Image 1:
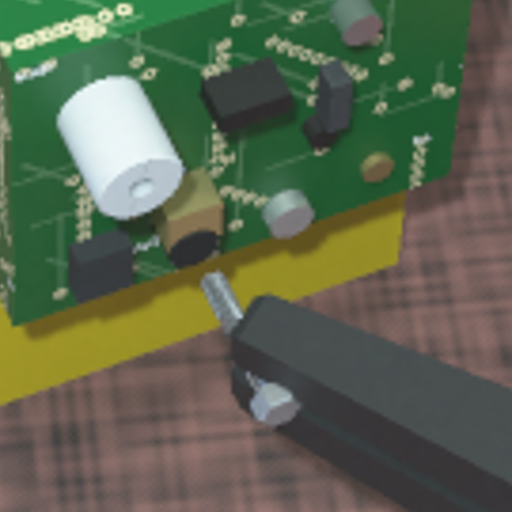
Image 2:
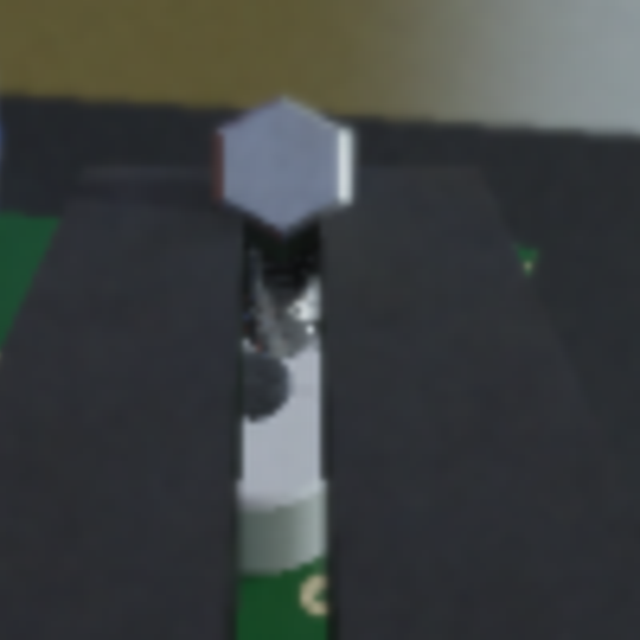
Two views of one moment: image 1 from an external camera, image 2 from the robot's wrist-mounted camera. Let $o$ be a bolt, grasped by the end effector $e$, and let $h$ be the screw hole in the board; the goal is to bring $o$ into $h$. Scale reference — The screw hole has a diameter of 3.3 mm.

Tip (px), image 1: (211, 279)
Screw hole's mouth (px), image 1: (141, 188)
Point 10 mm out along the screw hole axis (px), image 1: (176, 255)
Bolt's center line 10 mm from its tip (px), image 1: (248, 349)
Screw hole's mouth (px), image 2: (253, 384)
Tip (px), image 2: (281, 324)
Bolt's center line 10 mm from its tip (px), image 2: (281, 244)
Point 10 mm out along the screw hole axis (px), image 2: (252, 315)
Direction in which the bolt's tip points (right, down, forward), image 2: [0.00, 0.37, 0.93]
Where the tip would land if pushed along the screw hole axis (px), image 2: (281, 430)
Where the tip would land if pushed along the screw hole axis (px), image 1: (157, 175)
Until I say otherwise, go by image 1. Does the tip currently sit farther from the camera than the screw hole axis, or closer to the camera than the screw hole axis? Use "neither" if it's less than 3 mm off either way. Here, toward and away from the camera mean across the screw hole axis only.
neither
